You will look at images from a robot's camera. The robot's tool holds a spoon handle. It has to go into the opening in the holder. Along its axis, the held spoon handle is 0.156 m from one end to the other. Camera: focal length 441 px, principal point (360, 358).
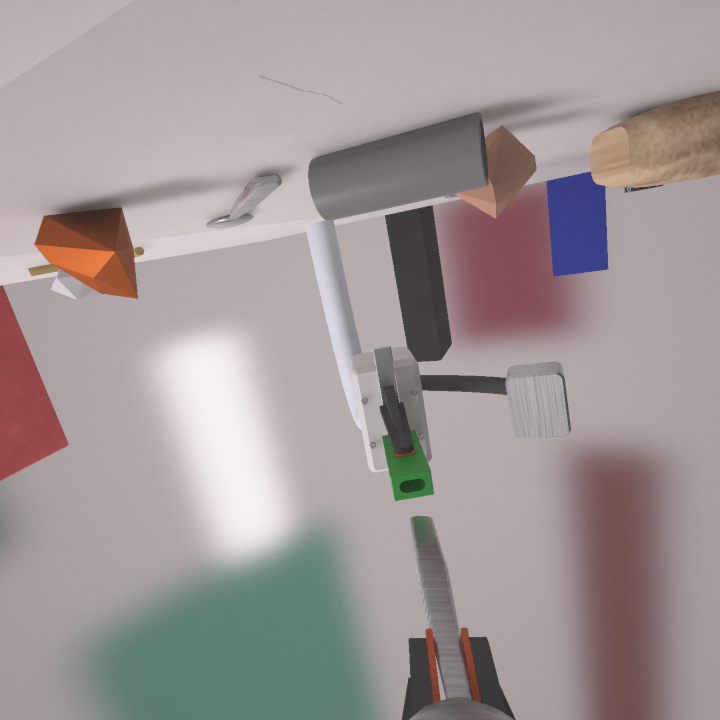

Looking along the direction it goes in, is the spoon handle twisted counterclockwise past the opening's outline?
No.

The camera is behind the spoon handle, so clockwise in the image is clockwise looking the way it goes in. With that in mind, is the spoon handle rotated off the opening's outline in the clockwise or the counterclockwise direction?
It's rotated off in the clockwise direction.

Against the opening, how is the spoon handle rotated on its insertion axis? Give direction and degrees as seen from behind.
Clockwise 8.8°

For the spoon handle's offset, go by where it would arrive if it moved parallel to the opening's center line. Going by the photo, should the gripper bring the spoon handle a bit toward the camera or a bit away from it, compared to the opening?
A bit away from the camera, 1.1 mm.

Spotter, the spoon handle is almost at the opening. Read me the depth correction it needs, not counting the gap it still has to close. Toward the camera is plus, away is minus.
-1.1 mm

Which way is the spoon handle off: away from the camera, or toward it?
toward

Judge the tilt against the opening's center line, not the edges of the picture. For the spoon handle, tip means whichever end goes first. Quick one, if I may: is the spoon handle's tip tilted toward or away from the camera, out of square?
Away

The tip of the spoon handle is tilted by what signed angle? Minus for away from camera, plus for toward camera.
-18.3°
